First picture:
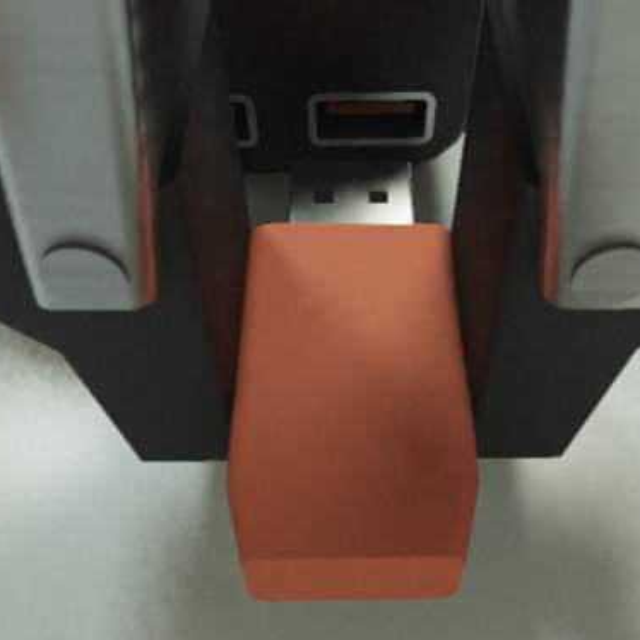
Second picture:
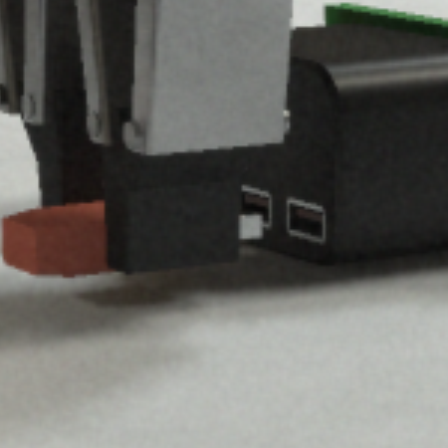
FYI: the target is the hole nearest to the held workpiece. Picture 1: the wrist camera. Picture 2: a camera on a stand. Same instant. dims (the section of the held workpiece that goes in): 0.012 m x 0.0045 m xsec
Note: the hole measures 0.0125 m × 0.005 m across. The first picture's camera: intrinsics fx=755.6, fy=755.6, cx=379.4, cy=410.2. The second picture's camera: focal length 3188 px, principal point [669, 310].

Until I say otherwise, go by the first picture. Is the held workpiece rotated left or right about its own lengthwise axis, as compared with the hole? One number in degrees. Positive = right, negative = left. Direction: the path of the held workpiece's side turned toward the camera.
0
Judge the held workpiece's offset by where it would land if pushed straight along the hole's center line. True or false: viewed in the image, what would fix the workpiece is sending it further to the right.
True
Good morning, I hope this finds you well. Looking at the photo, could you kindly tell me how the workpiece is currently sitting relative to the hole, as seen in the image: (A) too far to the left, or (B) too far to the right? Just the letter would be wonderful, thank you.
A
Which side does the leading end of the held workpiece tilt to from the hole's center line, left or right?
right
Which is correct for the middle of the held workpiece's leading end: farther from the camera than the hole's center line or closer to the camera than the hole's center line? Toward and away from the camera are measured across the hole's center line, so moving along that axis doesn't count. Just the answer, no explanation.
closer
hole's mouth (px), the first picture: [371, 119]
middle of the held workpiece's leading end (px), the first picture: [351, 176]
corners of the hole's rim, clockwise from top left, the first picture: [314, 100], [428, 99], [424, 137], [316, 139]
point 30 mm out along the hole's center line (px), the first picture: [389, 324]
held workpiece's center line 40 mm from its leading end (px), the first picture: [353, 530]
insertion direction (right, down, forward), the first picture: [-0.06, -0.83, 0.55]
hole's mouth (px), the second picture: [306, 220]
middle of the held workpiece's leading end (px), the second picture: [247, 220]
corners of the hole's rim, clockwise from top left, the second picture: [288, 202], [322, 211], [323, 238], [289, 229]
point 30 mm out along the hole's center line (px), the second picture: [157, 238]
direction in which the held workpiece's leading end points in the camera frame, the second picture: [0.83, -0.12, 0.54]
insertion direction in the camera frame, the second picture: [0.81, -0.12, 0.57]
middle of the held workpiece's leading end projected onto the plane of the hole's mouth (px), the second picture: [298, 214]
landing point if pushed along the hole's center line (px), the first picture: [347, 114]
